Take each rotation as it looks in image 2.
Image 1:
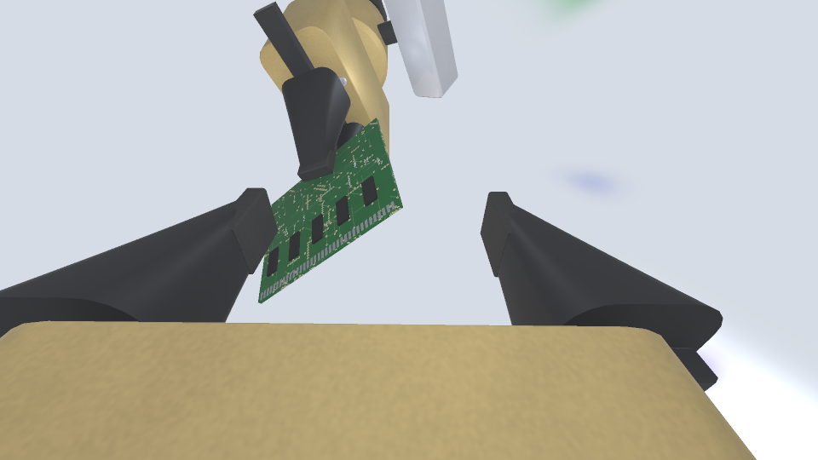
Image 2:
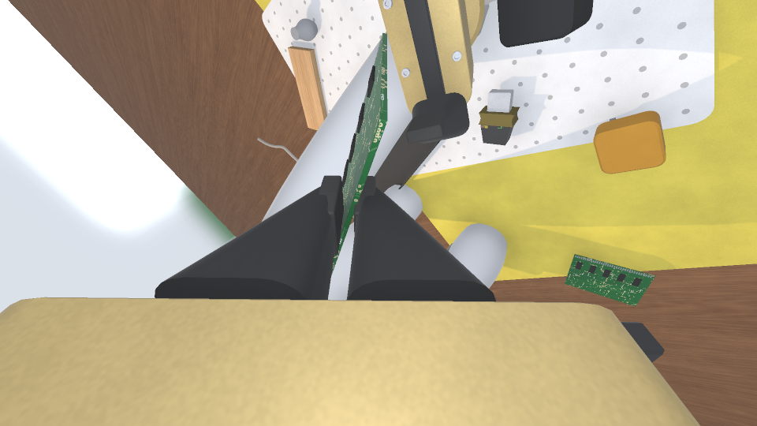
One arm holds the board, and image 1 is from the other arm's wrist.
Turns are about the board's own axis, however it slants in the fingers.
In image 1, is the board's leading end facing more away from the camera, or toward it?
toward

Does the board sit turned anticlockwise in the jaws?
no
